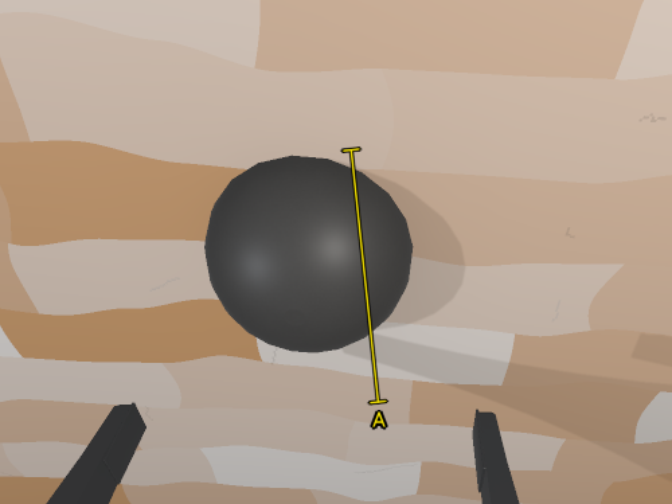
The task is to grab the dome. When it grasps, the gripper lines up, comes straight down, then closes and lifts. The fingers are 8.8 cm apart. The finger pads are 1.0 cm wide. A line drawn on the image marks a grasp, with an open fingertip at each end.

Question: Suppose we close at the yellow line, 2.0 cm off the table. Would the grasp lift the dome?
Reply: No.
